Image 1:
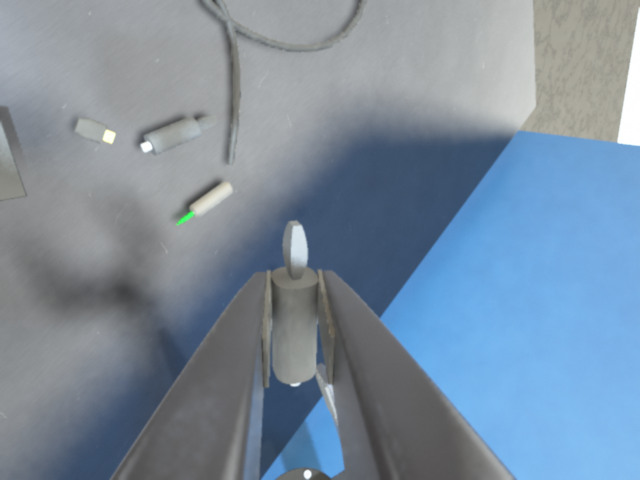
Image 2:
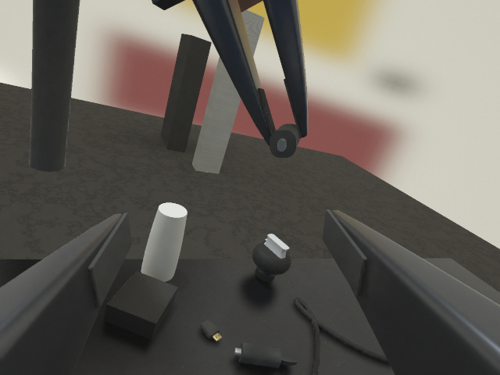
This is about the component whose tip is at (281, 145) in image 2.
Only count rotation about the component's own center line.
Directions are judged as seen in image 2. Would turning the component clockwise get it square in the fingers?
no

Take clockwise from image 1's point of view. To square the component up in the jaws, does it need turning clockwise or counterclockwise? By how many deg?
clockwise, 17°
